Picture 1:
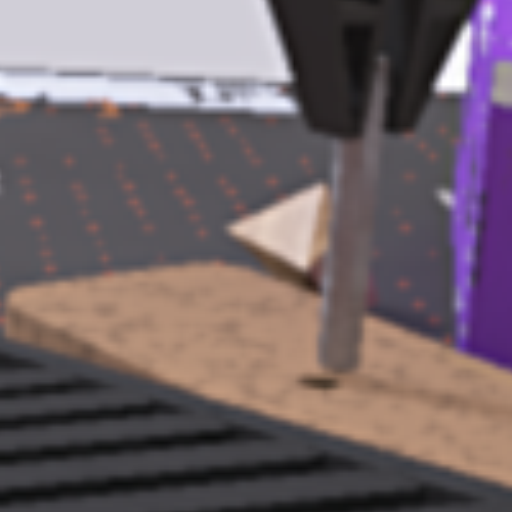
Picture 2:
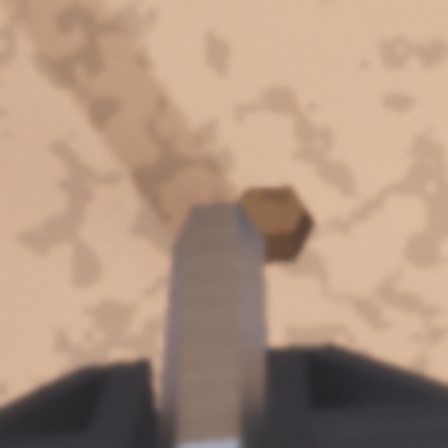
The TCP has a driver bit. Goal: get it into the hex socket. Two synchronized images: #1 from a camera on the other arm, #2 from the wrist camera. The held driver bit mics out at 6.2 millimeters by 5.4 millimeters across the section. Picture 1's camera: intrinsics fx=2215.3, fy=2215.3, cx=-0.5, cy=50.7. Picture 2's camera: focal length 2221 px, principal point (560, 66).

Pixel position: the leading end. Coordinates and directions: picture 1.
(337, 367)
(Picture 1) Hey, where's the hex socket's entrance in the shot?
(319, 383)
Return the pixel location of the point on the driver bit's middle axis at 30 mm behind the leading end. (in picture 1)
(356, 157)
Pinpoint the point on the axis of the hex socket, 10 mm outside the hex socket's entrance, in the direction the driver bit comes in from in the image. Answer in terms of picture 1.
(325, 313)
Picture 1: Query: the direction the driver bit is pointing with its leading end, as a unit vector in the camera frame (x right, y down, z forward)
[-0.06, 0.98, 0.18]
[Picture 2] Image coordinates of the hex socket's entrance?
(270, 225)
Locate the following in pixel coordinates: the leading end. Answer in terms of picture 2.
(218, 239)
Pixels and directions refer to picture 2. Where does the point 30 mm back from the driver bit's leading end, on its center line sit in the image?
(214, 394)
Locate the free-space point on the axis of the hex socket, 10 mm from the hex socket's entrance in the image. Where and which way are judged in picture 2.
(272, 268)
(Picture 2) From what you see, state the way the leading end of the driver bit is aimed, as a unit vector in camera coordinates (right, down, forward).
[-0.14, -0.21, 0.97]
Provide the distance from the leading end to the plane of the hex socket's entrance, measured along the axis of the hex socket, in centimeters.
0.16 cm
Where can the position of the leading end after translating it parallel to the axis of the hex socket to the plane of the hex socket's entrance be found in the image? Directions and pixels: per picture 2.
(218, 232)
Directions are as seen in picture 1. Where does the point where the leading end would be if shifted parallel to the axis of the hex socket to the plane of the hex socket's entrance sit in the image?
(336, 378)
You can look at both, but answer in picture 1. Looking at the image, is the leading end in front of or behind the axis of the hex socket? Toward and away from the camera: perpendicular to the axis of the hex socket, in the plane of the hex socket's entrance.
Behind
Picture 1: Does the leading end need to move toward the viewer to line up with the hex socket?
Yes
